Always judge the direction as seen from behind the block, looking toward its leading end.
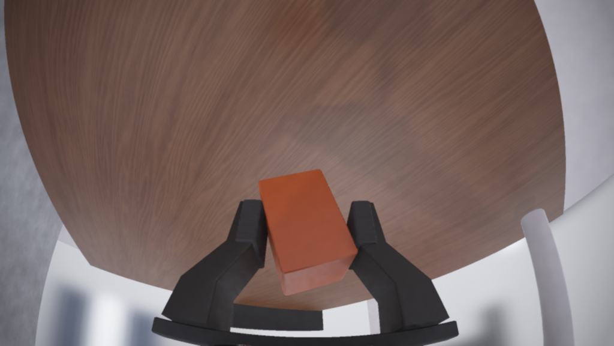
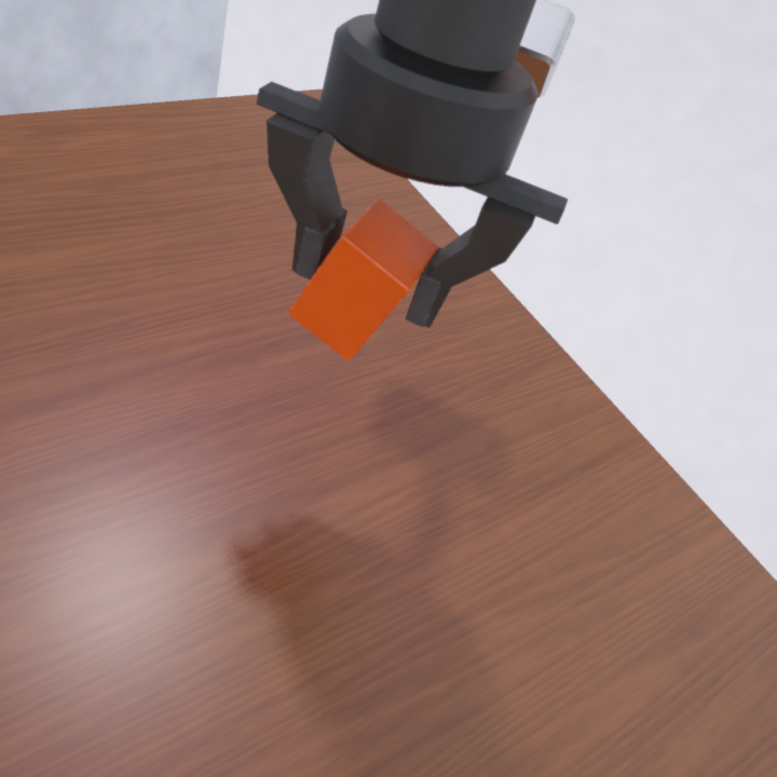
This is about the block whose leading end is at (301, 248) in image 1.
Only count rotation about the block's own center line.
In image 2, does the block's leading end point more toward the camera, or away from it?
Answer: toward
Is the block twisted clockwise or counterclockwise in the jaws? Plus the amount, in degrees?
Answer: counterclockwise, 17.9°
